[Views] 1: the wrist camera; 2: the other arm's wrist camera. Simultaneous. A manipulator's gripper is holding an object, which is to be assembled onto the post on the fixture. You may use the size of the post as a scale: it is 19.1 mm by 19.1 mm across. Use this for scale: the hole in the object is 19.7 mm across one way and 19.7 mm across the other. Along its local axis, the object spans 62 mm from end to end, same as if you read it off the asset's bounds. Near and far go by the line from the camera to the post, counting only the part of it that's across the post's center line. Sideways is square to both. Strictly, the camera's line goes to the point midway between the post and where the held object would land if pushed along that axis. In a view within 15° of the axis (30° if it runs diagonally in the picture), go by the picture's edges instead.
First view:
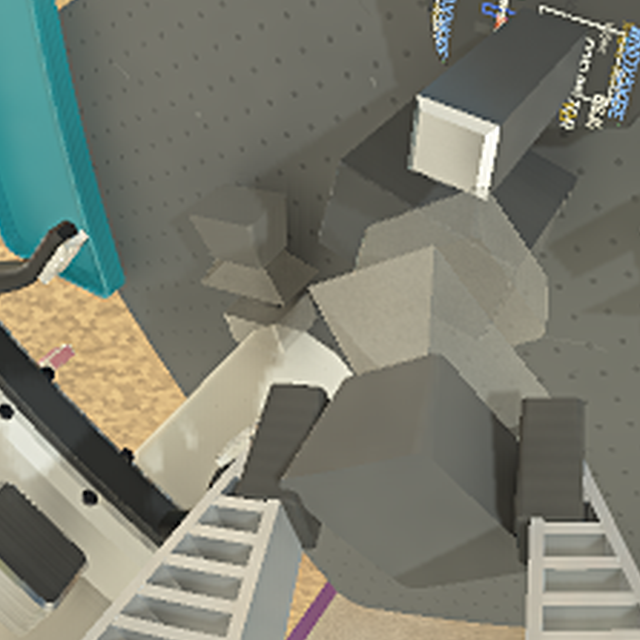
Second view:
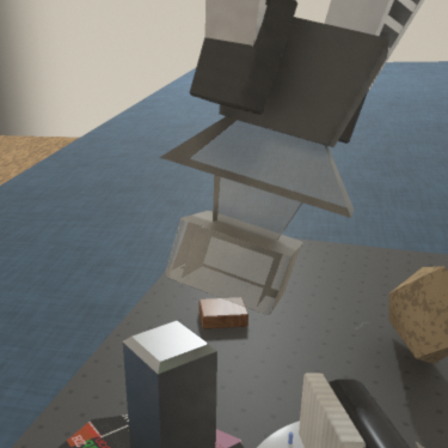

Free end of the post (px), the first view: (447, 153)
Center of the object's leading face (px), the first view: (457, 255)
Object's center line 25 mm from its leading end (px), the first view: (442, 349)
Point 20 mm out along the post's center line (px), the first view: (401, 200)
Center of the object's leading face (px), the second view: (227, 285)
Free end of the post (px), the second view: (168, 340)
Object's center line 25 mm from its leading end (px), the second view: (258, 190)
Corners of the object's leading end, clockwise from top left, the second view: (162, 276), (193, 259), (285, 292), (269, 316)
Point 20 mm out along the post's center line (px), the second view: (166, 274)
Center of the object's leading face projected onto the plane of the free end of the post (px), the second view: (225, 342)
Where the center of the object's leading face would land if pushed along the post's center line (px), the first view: (492, 211)
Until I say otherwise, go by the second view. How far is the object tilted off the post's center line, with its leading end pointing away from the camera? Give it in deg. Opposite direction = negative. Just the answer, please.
-10.2
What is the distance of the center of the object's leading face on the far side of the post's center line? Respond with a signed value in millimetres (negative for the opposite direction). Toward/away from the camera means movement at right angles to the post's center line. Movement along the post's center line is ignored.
-1
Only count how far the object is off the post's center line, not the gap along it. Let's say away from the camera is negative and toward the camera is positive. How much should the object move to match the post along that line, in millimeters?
-1 mm
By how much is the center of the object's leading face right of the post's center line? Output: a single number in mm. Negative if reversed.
16
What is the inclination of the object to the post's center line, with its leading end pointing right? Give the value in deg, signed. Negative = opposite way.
-16.8
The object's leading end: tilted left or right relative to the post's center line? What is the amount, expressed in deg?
16.8° left
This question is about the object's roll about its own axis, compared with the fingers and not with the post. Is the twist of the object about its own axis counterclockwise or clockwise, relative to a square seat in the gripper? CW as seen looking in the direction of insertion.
Counterclockwise
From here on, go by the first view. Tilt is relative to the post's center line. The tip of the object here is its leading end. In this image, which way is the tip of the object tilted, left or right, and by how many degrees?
Left, 18.3 degrees
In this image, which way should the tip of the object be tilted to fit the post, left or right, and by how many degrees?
Right, 18.3 degrees
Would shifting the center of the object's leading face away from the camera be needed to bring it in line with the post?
No
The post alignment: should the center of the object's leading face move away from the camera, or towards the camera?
Towards
